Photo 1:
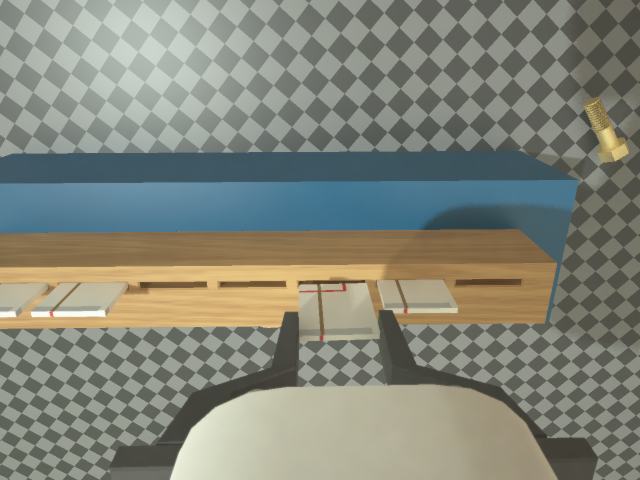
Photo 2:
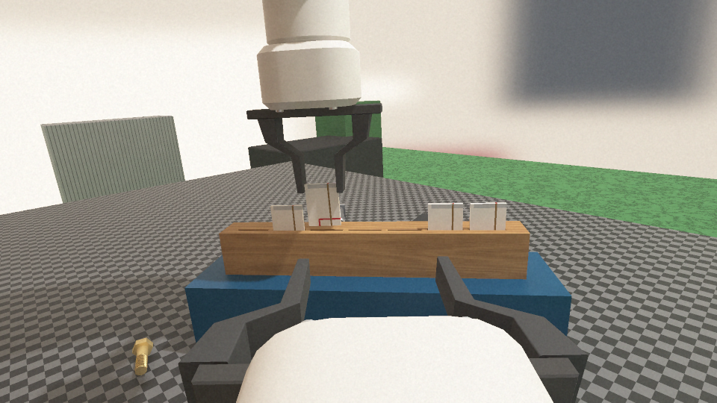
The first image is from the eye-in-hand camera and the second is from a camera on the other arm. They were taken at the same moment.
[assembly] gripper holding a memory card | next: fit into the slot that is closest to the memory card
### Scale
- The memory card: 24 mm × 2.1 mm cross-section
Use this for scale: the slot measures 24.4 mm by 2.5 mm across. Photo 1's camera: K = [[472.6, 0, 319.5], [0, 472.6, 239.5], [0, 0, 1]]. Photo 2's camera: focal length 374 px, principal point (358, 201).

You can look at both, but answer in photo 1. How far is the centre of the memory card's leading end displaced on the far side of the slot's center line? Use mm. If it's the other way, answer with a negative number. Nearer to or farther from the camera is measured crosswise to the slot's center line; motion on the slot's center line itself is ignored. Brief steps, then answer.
Photo 1: leading end at (332, 286), slot at (331, 284)
Photo 2: leading end at (325, 225), slot at (326, 229)
Let g be the gap along the axis, d the offset away from photo 1's camera, and s the offset to the right in photo 1
s ≈ 0.4 mm
In photo 1 it looks 0.7 mm out along the axis: 0.46 g + 0.89 d = 0.7
In photo 2 it looks 3.1 mm out along the axis: 0.94 g + 0.34 d + 0.06 s = 3.1
Solving: g = 3.7 mm, d = -1.1 mm
Final answer: -1.1
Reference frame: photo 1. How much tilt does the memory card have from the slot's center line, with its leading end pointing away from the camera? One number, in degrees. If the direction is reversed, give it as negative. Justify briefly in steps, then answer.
If it were straight, the memory card would be seen about 28° from end-on
It's seen about 28° from end-on
Its tail end leans 28 - 28 = 0°
Final answer: 0
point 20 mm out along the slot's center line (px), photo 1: (334, 312)
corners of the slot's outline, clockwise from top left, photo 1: (298, 281), (365, 280), (364, 286), (298, 287)
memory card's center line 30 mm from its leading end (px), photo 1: (339, 333)
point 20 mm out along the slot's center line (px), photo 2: (324, 204)
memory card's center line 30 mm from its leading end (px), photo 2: (321, 186)
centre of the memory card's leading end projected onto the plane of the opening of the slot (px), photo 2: (325, 230)
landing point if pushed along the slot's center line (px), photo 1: (332, 281)
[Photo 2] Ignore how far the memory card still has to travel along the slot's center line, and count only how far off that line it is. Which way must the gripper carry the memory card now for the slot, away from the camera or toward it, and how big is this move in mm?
Away from the camera, 1.0 mm.
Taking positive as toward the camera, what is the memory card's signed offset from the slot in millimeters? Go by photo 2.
+1.0 mm
